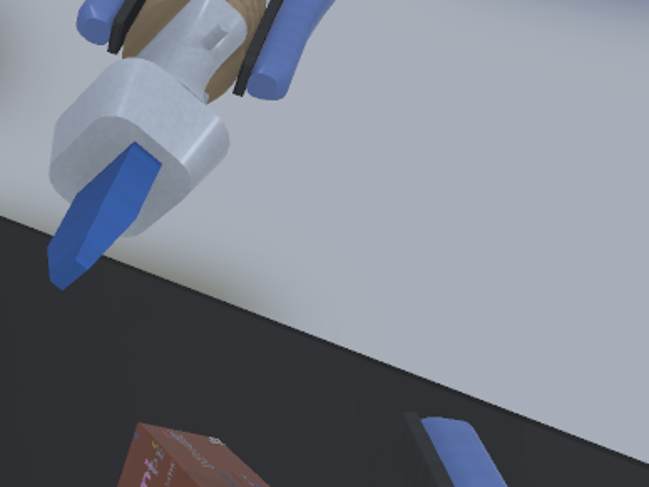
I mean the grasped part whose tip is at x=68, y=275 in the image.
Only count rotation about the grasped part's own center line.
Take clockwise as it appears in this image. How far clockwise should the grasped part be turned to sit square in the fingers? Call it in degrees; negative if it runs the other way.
-27
